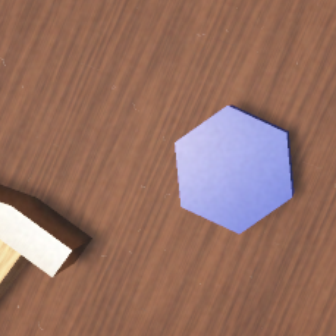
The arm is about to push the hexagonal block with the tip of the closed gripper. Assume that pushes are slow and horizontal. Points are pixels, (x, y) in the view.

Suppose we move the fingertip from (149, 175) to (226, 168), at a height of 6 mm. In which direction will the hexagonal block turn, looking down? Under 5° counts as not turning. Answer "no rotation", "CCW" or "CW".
no rotation
